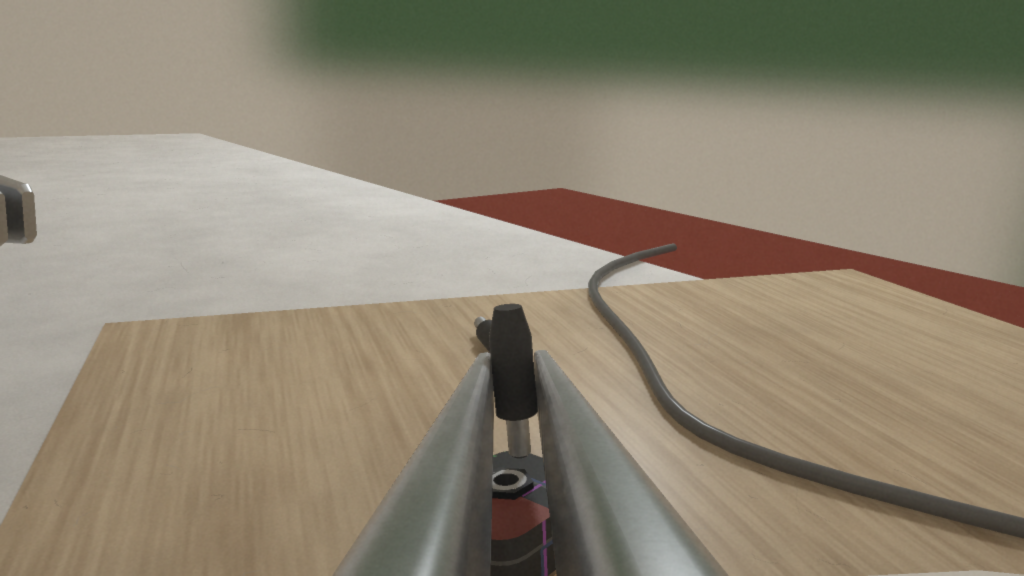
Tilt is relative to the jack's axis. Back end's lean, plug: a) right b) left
b
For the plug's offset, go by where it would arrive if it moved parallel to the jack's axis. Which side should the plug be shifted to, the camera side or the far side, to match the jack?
The camera side, 7 mm.
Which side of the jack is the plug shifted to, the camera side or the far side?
The far side, 7 mm.
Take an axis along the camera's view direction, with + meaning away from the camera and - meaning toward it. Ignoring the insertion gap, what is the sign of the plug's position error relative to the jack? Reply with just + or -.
+
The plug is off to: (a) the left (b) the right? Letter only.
b
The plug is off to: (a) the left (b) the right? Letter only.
b
